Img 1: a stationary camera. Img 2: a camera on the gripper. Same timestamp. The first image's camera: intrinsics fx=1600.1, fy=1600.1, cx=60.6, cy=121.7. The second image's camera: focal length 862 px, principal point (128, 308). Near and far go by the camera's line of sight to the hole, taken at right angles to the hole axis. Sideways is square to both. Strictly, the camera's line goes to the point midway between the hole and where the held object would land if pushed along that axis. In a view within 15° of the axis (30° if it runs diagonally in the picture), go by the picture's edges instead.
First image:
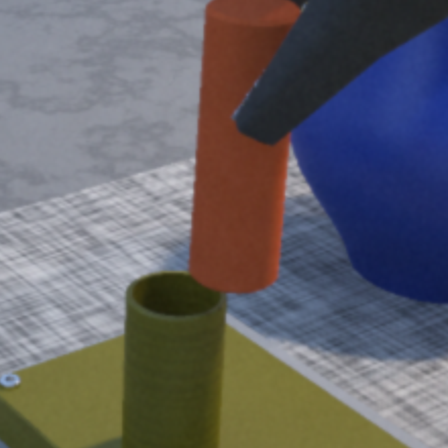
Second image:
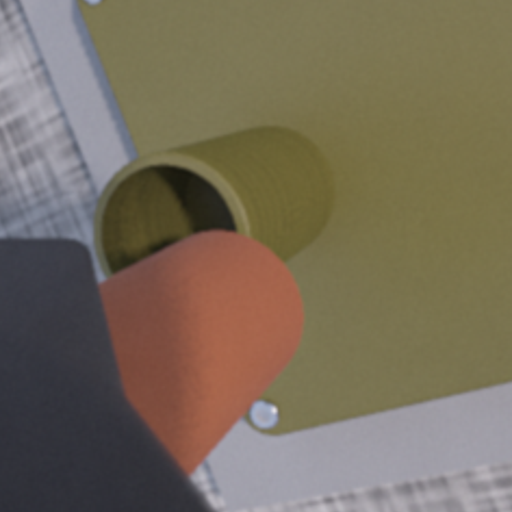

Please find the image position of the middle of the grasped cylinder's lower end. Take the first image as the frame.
(232, 274)
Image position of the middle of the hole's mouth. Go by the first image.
(176, 293)
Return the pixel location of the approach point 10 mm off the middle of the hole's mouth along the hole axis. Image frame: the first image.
(177, 256)
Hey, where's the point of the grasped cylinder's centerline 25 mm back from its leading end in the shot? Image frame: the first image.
(240, 177)
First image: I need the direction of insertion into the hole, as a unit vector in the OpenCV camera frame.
[-0.01, 0.92, 0.39]
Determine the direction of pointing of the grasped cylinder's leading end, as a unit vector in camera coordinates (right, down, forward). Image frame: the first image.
[-0.03, 0.92, 0.39]
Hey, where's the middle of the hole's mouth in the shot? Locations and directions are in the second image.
(167, 240)
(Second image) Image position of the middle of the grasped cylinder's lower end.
(224, 310)
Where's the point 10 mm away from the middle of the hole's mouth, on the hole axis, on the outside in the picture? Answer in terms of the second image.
(135, 255)
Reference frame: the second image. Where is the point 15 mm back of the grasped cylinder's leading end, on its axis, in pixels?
(179, 345)
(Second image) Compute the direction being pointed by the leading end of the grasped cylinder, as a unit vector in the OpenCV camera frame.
[0.44, -0.26, 0.86]
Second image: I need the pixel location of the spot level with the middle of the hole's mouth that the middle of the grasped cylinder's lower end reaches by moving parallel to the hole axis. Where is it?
(245, 294)
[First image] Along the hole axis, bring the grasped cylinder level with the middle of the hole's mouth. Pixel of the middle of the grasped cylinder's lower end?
(231, 303)
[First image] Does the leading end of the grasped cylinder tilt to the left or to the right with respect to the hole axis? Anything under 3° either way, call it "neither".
neither
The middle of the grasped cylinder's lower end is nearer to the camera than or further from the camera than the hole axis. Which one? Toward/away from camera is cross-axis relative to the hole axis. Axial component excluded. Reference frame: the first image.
nearer
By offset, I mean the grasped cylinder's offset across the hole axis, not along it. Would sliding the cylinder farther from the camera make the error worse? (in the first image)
No
